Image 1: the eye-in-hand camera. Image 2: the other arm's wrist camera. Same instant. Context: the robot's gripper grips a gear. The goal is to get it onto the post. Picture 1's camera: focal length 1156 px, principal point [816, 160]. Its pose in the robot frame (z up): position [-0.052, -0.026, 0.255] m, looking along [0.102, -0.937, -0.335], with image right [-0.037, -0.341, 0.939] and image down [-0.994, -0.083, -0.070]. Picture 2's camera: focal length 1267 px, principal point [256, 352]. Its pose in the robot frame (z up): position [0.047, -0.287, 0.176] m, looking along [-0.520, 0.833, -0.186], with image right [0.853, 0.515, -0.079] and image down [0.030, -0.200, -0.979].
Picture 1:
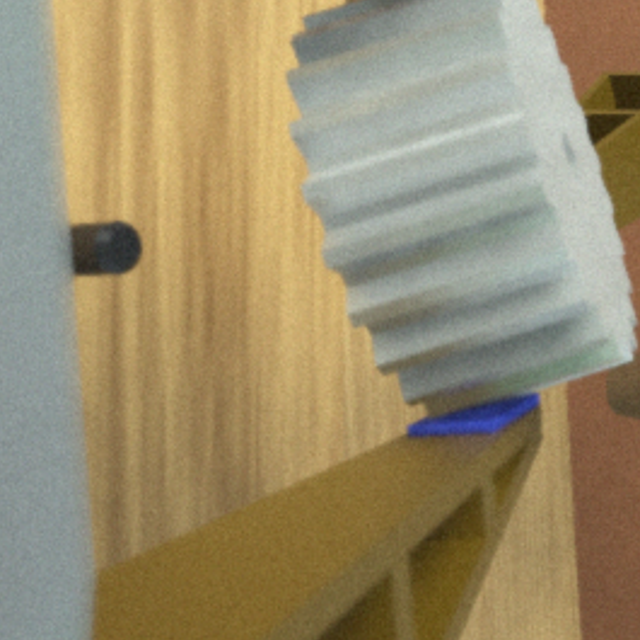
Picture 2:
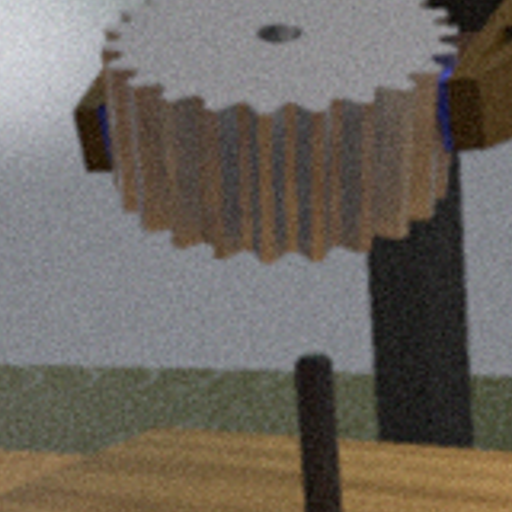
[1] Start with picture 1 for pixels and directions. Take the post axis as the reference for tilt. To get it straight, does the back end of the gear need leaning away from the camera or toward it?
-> Toward the camera

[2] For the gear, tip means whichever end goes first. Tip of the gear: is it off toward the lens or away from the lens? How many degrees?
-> Toward the lens, 23°

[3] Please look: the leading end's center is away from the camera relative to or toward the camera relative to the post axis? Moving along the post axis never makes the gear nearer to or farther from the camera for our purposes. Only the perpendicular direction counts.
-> away

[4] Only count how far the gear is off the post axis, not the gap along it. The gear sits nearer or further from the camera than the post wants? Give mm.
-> Further, 9.8 mm.

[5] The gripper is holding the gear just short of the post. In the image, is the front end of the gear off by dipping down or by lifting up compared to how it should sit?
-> down

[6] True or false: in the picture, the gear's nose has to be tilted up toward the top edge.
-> True
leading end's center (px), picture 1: [391, 215]
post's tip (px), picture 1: [124, 247]
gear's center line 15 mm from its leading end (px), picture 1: [521, 174]
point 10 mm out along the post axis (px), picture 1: [192, 243]
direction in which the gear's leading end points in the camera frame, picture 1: [-0.95, 0.30, -0.06]
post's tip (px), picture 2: [312, 356]
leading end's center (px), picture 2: [280, 174]
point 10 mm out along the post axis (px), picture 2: [308, 291]
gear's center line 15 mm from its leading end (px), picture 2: [279, 75]
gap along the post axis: 2.82 cm
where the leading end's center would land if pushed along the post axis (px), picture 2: [295, 370]
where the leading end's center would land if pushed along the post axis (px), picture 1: [198, 227]

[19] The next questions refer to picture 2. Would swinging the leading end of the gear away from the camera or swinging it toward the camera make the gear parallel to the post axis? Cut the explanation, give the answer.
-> toward
